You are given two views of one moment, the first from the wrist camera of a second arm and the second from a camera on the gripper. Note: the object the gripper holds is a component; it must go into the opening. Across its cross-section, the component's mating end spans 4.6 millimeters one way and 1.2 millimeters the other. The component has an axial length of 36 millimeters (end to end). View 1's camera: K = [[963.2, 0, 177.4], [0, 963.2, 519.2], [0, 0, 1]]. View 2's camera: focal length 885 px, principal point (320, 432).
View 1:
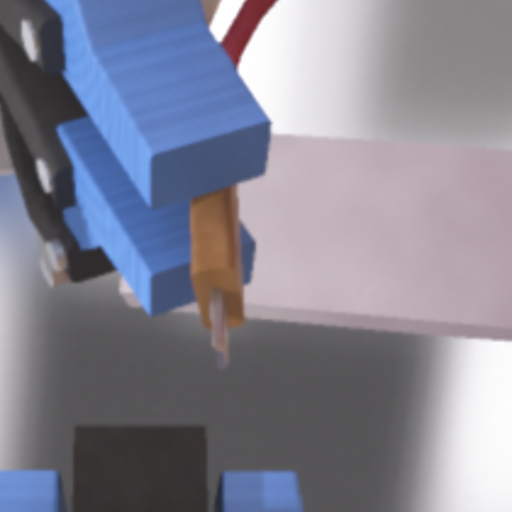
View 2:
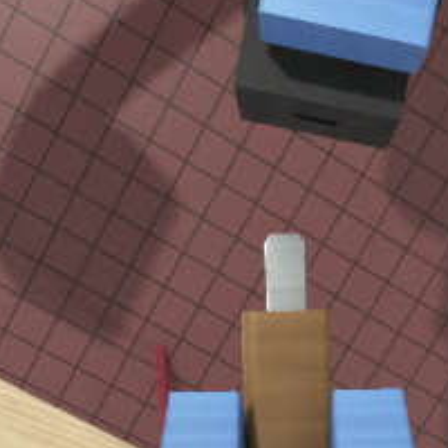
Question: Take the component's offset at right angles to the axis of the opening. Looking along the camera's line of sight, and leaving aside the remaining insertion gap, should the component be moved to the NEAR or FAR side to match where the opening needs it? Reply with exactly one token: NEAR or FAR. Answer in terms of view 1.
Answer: FAR

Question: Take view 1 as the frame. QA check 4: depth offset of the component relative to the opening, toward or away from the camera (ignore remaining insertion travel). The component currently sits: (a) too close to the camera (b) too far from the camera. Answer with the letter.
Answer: a

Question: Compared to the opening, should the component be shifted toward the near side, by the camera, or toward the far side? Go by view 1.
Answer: Toward the far side, 1 mm.

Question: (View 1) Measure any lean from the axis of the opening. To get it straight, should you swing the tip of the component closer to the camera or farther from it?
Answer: farther

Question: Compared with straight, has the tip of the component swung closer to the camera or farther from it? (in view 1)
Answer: closer

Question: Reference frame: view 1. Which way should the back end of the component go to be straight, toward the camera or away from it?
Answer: Toward the camera, by 11.8°.

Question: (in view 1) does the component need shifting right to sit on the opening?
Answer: no

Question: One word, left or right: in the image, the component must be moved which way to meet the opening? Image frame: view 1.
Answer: left
